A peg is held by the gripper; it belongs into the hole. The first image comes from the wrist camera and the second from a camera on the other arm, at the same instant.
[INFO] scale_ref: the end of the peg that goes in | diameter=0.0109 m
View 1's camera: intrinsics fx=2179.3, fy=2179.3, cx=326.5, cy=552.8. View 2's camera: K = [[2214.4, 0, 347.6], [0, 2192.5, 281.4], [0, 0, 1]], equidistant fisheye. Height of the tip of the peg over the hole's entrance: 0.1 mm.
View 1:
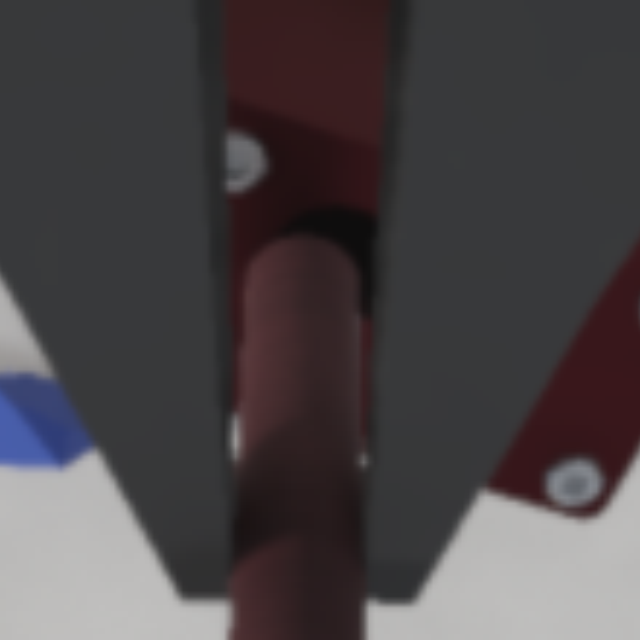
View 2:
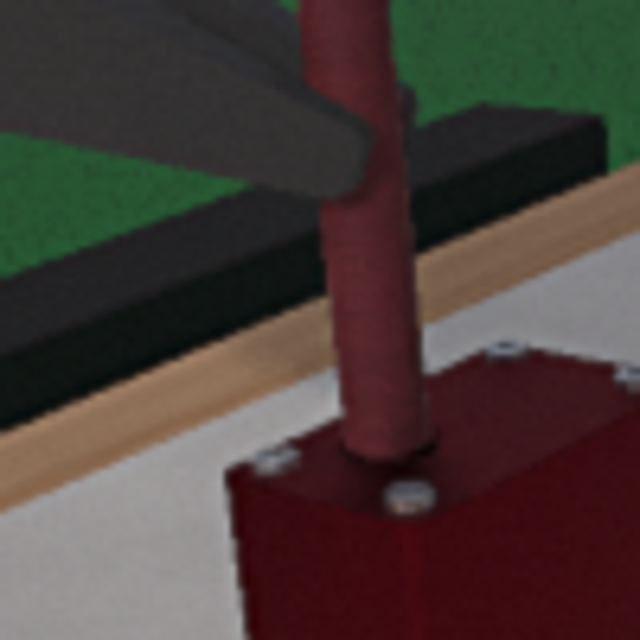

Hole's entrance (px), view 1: [336, 266]
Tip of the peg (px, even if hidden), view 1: [302, 275]
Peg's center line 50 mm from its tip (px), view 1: [297, 606]
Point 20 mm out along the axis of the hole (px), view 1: [338, 382]
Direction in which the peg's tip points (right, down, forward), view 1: [0.00, -0.63, 0.78]
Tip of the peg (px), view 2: [389, 452]
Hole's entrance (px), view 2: [392, 443]
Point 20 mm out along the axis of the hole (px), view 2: [377, 295]
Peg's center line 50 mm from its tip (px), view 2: [349, 65]
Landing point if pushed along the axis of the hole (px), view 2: [389, 453]
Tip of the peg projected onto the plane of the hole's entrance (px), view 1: [302, 274]

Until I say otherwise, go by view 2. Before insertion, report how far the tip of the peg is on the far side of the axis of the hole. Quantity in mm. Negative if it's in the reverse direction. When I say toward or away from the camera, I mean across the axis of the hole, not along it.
-3.5

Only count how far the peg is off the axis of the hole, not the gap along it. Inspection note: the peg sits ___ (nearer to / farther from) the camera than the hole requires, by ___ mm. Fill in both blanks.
Nearer to, 3.5 mm
